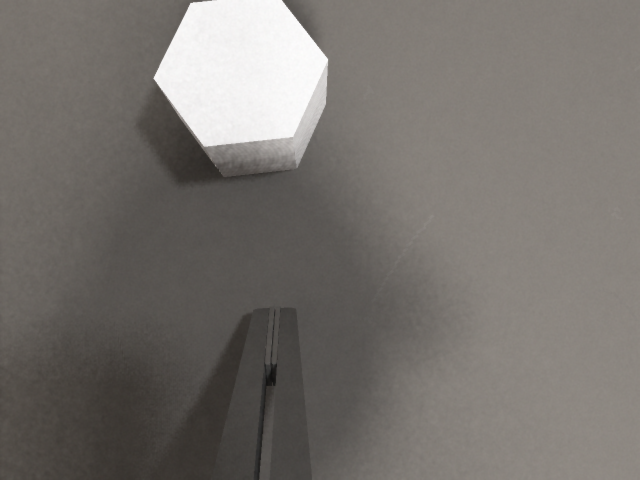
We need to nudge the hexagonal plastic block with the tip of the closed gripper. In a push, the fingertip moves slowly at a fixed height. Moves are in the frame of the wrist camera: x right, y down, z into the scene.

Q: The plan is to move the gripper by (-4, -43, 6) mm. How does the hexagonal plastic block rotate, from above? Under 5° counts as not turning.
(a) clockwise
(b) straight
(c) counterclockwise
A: b

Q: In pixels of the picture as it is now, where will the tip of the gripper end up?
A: (262, 149)

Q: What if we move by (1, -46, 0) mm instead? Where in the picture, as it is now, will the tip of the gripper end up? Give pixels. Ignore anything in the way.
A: (278, 135)
